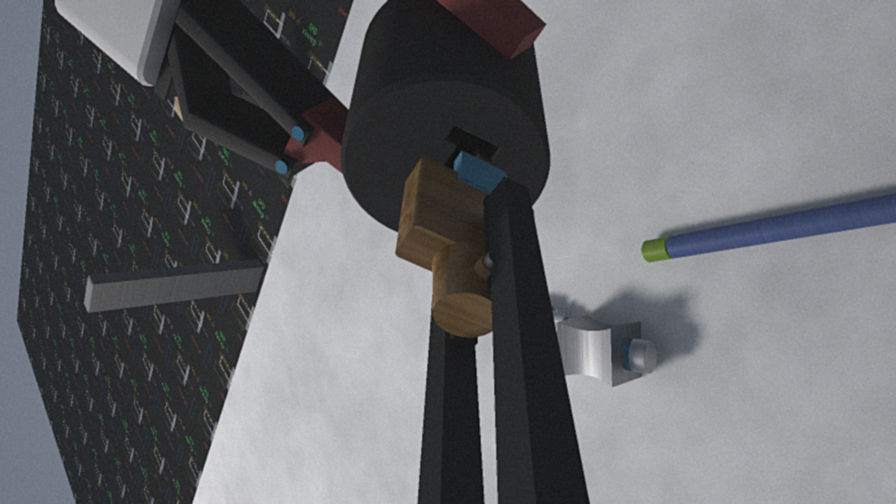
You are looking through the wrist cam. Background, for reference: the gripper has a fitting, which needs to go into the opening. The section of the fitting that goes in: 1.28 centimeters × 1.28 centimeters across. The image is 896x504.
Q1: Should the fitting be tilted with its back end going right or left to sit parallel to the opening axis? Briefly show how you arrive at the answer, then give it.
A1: Leading end at [471, 178]
30 mm back along its center line: [468, 259]
If it were straight, that would be at [472, 263]
The difference has a component of 3.9 px left
At about 4.54 px/mm, that's 3.9 / 4.54 = 0.9 mm
Its back end leans asin(0.9 / 30) = 2° that way, so its leading end points right
Final answer: Right
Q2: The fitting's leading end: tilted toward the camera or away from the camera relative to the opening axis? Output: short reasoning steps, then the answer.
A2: Leading end at [471, 178]
30 mm back along its center line: [468, 259]
If it were straight, that would be at [472, 263]
The difference has a component of 3.4 px toward the camera
At about 3.2 px/mm, that's 3.4 / 3.2 = 1.1 mm
Its back end leans asin(1.1 / 30) = 2° that way, so its leading end points away from the camera
Final answer: Away
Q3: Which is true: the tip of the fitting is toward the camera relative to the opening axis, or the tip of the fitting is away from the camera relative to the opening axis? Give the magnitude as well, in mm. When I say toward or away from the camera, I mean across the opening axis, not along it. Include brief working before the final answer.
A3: Leading end at [471, 178], opening at [464, 156]
Gap along the axis ≈ 7.7 mm
Pushed straight in, it lands at [471, 159]
Its miss has a component of 3.6 px away from the camera
Scale that way ≈ 3.12 px/mm
Offset = 3.6 / 3.12 = 1.2 mm
Final answer: Away, 1.2 mm
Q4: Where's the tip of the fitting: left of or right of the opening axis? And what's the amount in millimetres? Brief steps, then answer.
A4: Leading end at [471, 178], opening at [464, 156]
Gap along the axis ≈ 7.7 mm
Pushed straight in, it lands at [471, 159]
Its miss has a component of 6.7 px right
Scale that way ≈ 3.86 px/mm
Offset = 6.7 / 3.86 = 1.7 mm
Final answer: Right, 1.7 mm
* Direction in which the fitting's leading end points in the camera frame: [0.04, -0.67, 0.74]
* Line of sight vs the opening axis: 36 degrees
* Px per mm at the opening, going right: 3.9
